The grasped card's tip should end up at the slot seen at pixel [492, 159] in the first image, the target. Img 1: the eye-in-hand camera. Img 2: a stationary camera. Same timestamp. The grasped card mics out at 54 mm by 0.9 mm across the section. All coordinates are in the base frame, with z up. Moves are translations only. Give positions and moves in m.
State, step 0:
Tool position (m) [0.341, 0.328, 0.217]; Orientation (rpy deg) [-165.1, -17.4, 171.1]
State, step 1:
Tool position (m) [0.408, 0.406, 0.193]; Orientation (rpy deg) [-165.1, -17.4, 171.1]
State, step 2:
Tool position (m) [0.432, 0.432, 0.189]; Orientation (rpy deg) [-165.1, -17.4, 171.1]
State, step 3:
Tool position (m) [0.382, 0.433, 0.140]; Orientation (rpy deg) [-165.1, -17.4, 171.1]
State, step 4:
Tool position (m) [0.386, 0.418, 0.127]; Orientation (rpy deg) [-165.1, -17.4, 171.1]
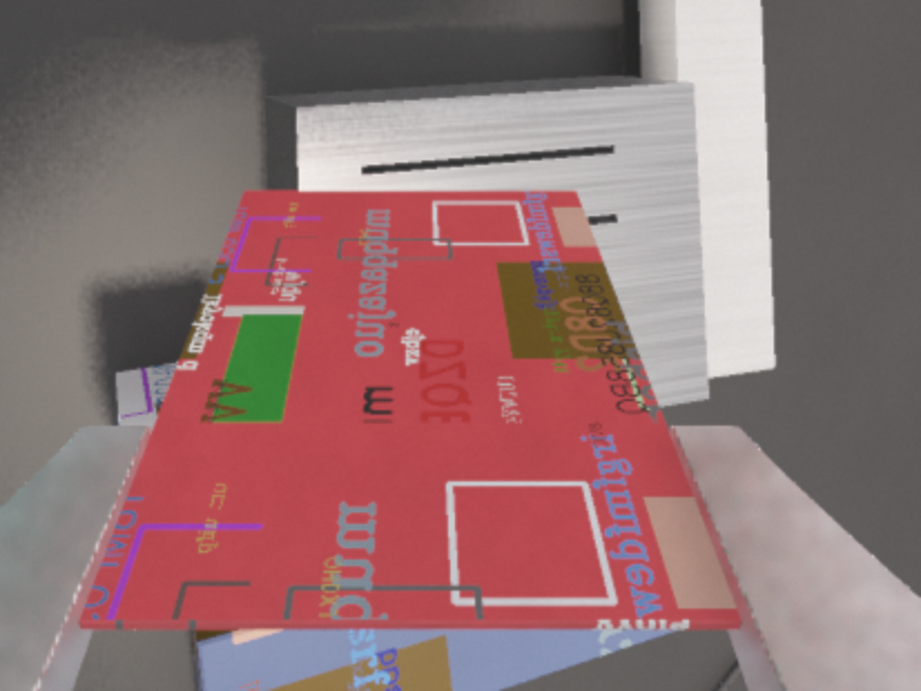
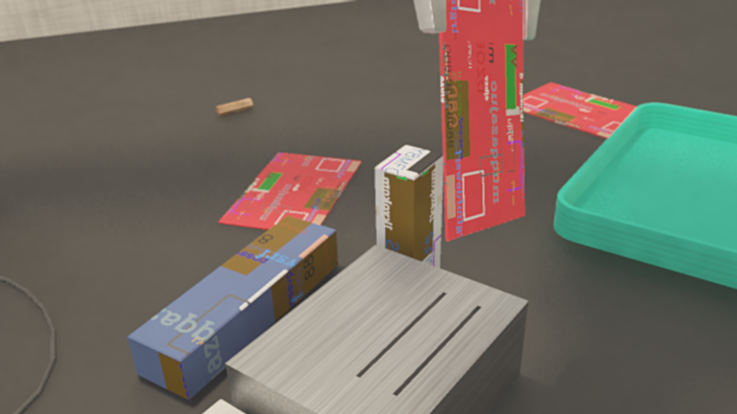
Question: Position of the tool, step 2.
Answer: [0.432, 0.432, 0.189]

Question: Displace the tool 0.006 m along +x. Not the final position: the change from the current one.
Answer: [0.006, 0.000, 0.000]
